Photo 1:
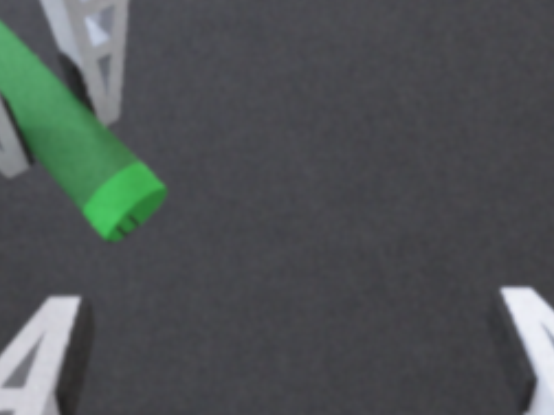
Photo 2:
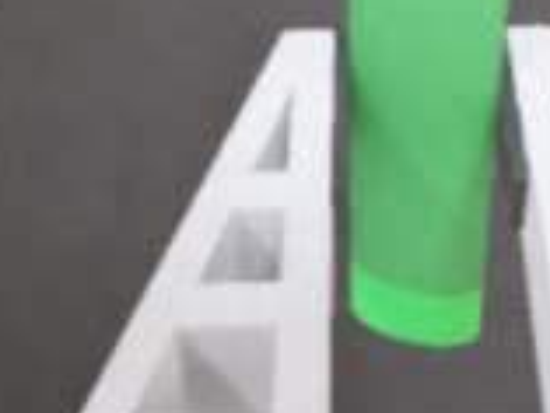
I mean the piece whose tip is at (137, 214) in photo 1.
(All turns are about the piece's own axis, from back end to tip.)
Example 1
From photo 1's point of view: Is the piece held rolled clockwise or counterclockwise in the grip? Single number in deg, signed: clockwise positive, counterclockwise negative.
-16.4
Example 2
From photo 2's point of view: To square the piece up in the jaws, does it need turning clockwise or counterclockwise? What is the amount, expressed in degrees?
16.4° counterclockwise
